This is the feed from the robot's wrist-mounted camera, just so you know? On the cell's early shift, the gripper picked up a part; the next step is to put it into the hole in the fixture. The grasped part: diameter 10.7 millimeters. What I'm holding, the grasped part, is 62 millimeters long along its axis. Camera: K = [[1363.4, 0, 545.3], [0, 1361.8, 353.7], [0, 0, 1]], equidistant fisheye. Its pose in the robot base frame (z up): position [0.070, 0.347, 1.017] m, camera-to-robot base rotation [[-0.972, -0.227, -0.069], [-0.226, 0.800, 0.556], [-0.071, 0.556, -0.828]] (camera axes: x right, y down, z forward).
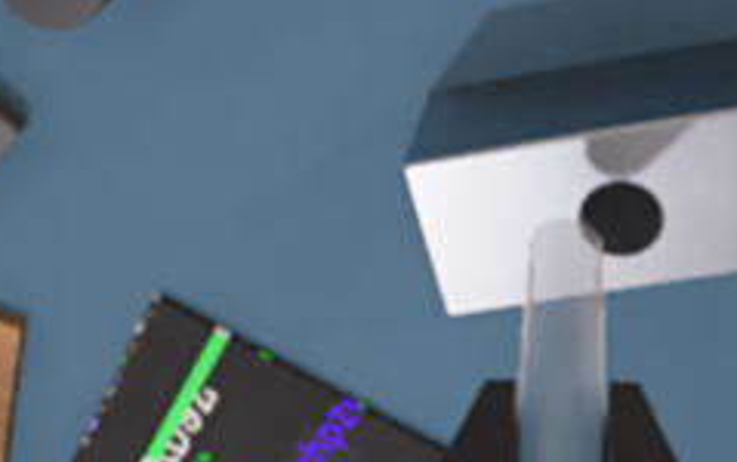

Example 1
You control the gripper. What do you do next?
Swing the part's back end 3° left, pivoting on its tip. Shift the part 8 mm right and 3 mm farther from the camera. Then guide it straight in.

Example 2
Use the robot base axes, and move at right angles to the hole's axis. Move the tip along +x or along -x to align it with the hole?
-x

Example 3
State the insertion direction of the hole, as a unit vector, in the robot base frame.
[0.00, 0.00, -1.00]

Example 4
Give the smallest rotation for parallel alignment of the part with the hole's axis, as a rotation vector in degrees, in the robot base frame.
[-1, 3, 0]

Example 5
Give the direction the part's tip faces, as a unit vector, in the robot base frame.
[0.05, 0.01, -1.00]

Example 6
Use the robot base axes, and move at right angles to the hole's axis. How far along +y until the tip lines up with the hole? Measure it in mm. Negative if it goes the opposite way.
+2
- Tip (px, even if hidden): [565, 247]
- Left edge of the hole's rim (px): [577, 215]
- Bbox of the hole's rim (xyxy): [577, 180, 664, 257]
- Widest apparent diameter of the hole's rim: 87 px
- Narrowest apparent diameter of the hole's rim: 76 px
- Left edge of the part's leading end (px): [532, 245]
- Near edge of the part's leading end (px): [567, 218]
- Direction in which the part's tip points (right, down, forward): [0.02, -0.55, 0.83]
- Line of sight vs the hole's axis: 28°
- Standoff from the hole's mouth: 16 mm
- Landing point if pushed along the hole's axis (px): [571, 196]
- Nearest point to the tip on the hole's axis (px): [618, 270]
